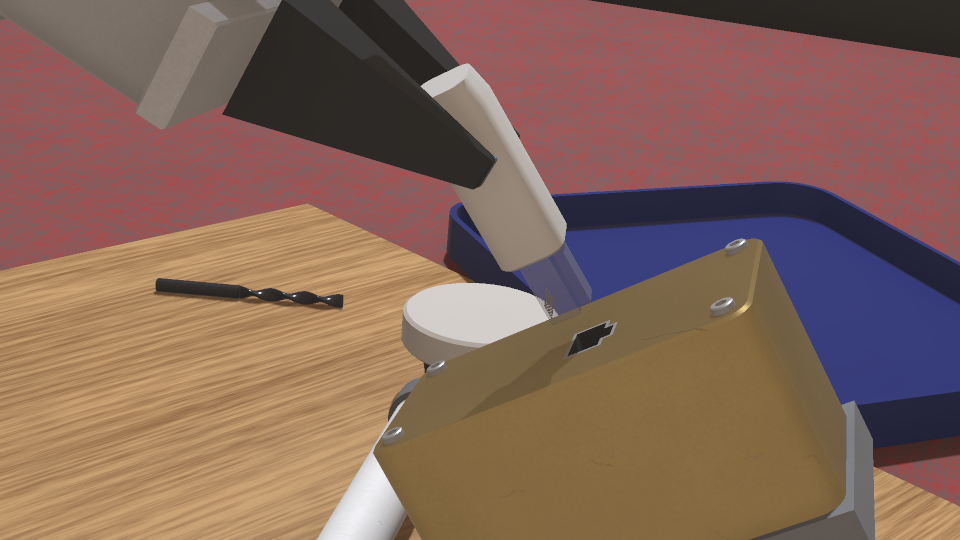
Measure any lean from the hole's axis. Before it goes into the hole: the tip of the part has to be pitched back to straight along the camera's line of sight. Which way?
Toward the lens

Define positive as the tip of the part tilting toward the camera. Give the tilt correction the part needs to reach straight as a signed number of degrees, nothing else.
10

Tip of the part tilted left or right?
Right

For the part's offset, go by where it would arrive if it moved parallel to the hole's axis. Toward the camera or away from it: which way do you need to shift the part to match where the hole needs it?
Toward
